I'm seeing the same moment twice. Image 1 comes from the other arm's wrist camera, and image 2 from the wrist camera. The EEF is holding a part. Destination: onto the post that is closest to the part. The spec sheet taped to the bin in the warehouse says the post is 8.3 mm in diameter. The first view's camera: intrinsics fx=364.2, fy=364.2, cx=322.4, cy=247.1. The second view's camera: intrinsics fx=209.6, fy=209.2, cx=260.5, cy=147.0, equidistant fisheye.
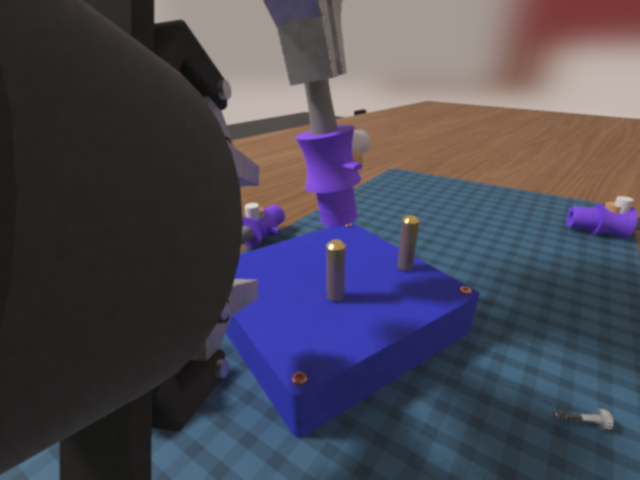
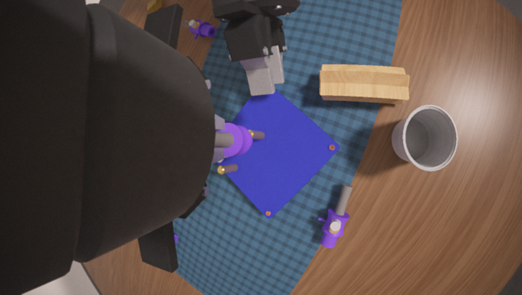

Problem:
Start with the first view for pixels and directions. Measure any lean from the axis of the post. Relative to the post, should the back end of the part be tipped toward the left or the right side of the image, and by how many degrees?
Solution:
Toward the right side, 10 degrees

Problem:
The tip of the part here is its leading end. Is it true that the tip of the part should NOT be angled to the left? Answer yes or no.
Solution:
no

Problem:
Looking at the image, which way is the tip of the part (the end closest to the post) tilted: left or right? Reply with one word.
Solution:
right

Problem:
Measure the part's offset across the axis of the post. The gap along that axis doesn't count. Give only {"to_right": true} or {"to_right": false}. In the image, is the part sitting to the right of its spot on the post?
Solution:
{"to_right": true}

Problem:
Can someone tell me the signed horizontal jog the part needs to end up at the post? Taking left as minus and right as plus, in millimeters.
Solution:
-1.3 mm

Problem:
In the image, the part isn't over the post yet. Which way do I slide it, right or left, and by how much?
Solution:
Left, 1.3 mm

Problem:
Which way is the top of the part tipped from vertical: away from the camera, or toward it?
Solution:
away

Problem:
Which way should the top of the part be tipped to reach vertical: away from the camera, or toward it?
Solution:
toward

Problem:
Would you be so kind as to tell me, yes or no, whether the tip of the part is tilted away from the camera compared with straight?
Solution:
No

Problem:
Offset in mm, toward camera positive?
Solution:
-5.7 mm

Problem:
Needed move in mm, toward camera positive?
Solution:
5.7 mm

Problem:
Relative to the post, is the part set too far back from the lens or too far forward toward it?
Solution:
Too far back from the lens, 5.7 mm.
